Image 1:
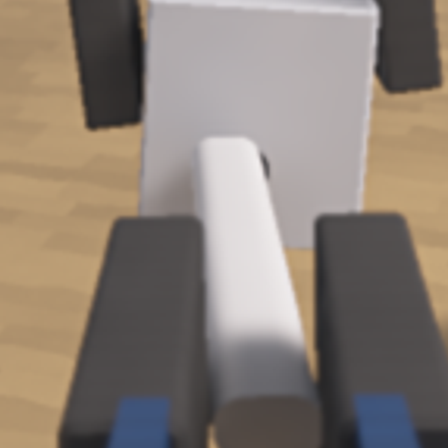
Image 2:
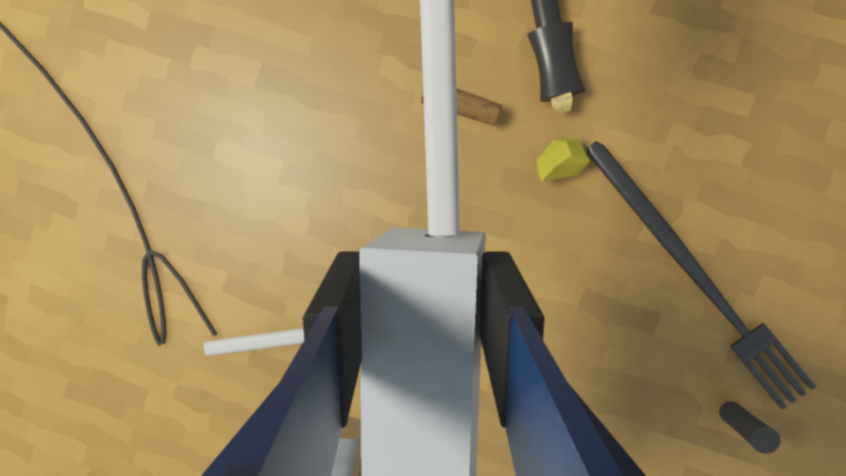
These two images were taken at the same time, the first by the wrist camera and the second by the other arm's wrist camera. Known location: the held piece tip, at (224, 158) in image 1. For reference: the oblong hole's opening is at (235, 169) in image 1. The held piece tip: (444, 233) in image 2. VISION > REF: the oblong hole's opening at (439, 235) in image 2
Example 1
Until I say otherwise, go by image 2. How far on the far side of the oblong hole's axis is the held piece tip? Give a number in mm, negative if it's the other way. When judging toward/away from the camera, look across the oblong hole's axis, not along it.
-1.7
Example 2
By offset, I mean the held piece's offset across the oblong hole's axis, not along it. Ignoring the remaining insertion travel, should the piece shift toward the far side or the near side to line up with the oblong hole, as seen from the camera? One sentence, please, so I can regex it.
It should shift toward the far side.
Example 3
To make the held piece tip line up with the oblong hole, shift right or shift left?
left
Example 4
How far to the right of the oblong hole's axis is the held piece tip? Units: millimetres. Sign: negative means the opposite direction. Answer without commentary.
1.1
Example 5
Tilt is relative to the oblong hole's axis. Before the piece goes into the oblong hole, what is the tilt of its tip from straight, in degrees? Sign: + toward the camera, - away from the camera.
-2°
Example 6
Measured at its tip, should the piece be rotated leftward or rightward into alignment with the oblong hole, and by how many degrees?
Leftward, 3°
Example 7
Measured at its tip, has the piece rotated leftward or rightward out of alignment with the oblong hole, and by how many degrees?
Rightward, 3°
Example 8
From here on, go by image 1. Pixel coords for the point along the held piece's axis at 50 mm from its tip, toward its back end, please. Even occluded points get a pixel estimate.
(245, 284)
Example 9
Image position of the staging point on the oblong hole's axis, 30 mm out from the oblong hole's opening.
(233, 246)
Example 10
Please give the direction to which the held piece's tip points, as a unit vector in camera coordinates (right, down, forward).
[-0.02, -0.23, 0.97]
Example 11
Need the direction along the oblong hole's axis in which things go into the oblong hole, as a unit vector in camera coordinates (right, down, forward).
[0.03, -0.27, 0.96]
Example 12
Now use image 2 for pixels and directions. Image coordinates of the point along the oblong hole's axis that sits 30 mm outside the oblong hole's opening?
(442, 118)
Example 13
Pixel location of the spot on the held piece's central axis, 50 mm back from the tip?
(438, 26)
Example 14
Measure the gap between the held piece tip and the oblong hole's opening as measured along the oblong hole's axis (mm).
1.1 mm
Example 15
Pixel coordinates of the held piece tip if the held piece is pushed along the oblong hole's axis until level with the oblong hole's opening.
(443, 237)
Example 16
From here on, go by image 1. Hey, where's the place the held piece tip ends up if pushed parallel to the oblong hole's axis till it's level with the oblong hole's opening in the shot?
(225, 156)
